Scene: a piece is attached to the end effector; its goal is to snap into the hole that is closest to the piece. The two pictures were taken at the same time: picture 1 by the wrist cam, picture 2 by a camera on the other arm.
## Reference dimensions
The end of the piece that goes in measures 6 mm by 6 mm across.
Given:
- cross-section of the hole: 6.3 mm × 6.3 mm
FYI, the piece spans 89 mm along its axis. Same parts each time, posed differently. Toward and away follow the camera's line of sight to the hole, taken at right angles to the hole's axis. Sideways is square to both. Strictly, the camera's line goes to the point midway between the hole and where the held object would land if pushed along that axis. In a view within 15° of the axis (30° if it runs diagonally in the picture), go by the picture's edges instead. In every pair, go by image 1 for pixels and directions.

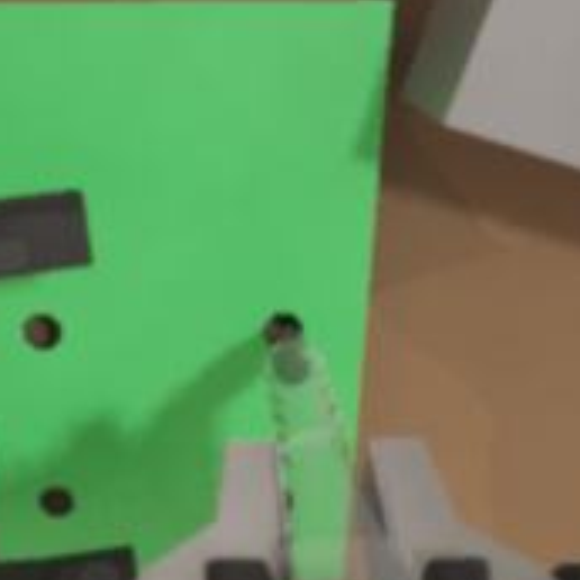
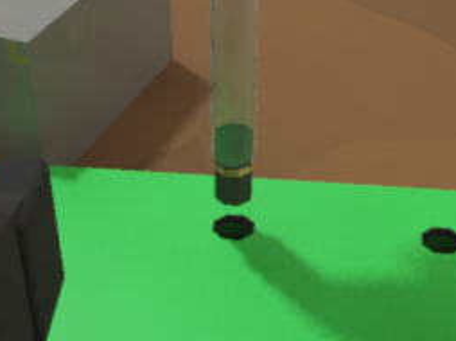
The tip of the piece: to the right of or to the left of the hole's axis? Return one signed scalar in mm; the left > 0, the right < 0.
0.0
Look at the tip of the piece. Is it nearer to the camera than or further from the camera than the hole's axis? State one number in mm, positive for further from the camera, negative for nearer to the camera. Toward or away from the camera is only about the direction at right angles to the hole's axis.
0.0
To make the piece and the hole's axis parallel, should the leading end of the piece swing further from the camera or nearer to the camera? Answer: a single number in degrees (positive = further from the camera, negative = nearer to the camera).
0
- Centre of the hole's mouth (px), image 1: (283, 330)
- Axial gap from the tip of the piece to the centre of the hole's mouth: 6.6 mm

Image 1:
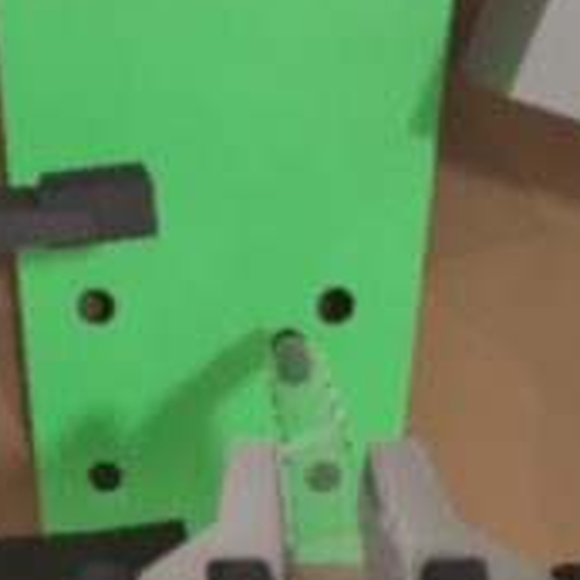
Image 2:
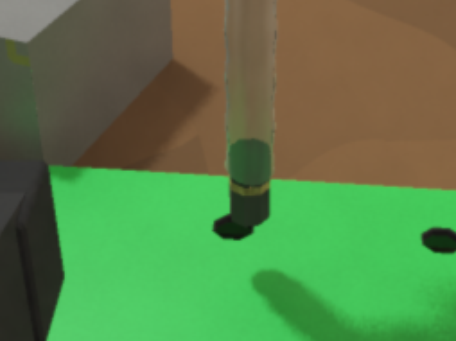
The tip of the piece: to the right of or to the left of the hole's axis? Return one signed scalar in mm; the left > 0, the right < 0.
9.7
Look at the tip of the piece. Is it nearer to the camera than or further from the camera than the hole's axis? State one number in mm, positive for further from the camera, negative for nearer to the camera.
0.3
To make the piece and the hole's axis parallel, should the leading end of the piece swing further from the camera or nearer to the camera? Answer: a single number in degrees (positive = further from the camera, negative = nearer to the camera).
0
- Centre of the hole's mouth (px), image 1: (335, 306)
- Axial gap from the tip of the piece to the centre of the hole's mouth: 9.7 mm

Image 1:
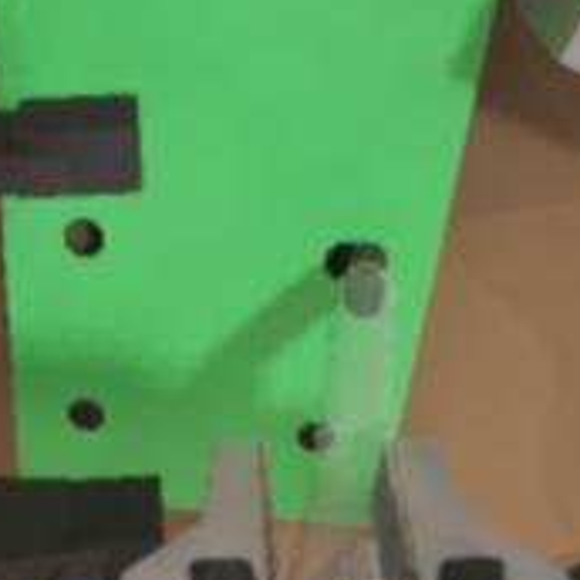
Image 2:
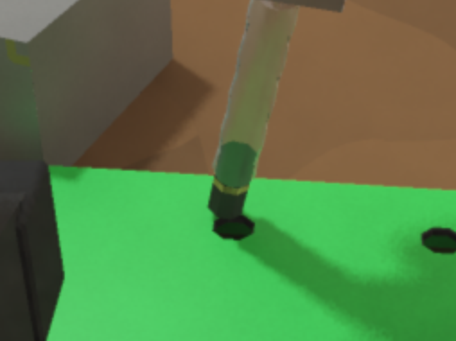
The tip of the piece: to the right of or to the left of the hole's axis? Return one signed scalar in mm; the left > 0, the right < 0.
-3.8
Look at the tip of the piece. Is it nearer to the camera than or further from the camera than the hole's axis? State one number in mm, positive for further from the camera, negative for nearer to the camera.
-0.8
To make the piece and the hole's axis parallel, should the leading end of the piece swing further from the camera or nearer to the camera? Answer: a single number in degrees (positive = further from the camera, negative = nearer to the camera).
9
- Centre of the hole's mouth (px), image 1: (345, 261)
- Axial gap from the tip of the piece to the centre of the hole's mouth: 1.5 mm

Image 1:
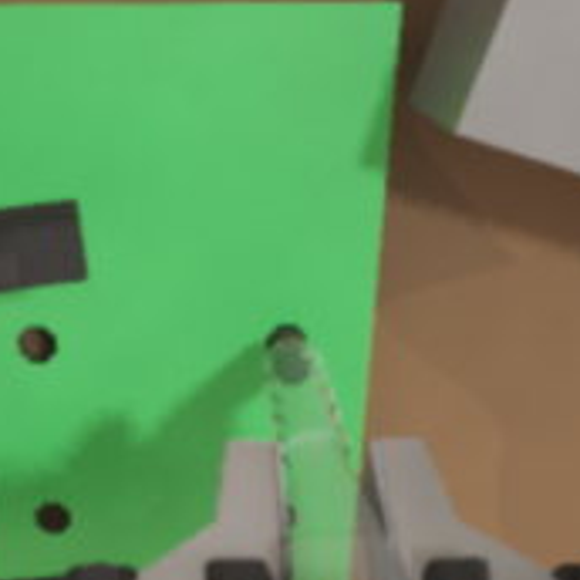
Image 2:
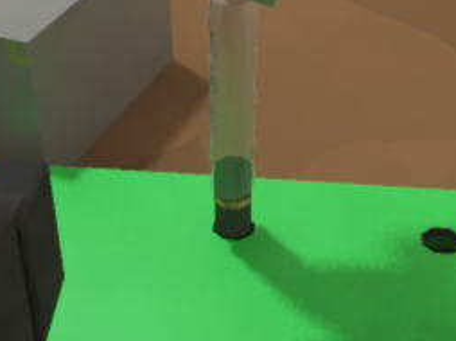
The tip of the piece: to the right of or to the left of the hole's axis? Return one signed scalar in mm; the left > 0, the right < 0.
0.0
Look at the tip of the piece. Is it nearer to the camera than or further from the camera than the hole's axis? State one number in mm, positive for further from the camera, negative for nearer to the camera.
-0.1
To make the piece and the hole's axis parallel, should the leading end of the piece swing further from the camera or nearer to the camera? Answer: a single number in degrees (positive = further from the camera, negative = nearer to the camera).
0
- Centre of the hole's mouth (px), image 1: (286, 343)
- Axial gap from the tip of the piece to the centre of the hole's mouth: 0.2 mm

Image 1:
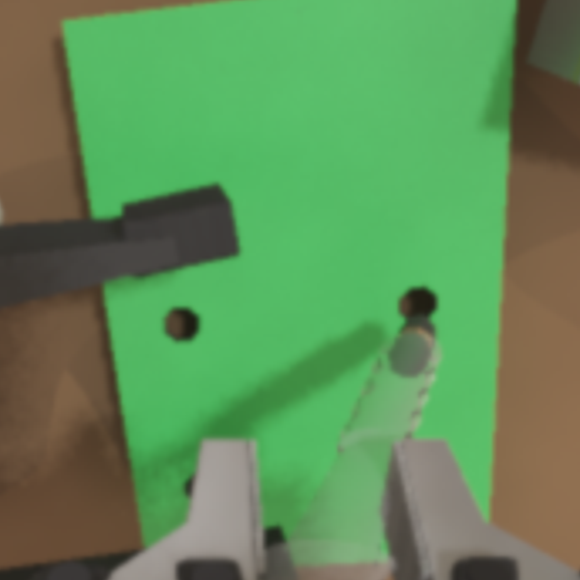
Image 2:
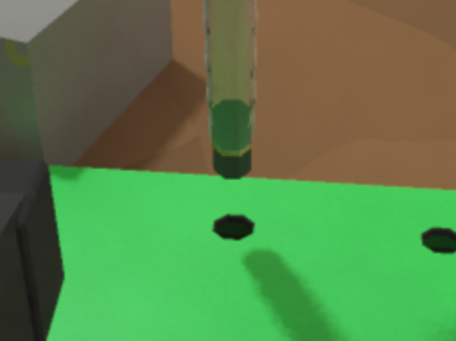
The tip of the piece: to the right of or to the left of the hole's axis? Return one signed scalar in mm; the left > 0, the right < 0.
1.7
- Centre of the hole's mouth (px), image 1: (418, 304)
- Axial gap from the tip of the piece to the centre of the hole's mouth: 13.9 mm
